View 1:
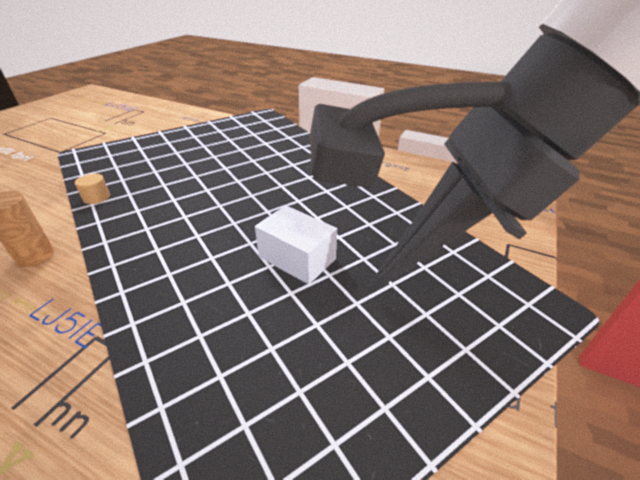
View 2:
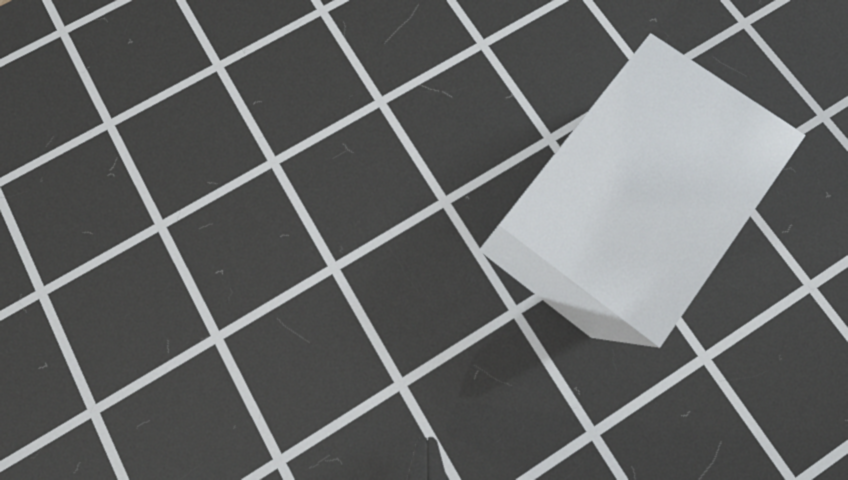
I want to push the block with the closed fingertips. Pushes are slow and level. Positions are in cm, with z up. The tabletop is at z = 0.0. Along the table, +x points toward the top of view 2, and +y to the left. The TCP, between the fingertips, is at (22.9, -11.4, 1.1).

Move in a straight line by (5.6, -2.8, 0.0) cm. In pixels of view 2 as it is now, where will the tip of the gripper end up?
(522, 240)

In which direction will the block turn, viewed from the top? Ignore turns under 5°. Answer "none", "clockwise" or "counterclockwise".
clockwise
